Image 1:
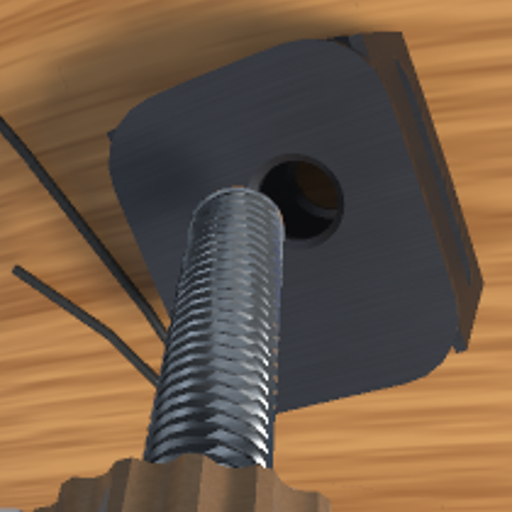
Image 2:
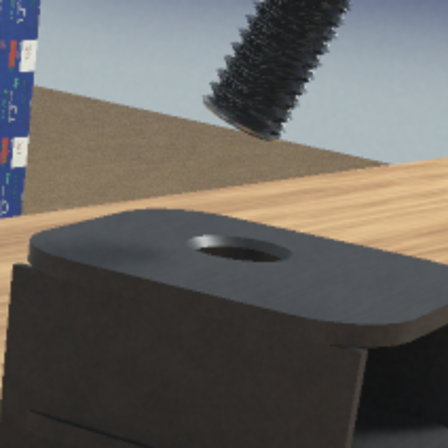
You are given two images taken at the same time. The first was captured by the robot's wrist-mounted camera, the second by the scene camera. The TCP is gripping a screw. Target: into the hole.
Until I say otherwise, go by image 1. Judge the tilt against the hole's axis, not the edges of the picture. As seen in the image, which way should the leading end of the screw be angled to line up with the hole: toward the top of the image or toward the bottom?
bottom
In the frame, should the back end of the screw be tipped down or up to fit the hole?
up
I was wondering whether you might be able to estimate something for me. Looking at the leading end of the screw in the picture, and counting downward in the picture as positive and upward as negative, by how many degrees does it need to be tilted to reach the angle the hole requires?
+16°
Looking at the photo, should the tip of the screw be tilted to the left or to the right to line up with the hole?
To the right.
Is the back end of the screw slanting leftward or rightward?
It slants rightward.
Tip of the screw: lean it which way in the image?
Right
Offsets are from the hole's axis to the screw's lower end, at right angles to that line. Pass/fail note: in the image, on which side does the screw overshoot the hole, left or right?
Left
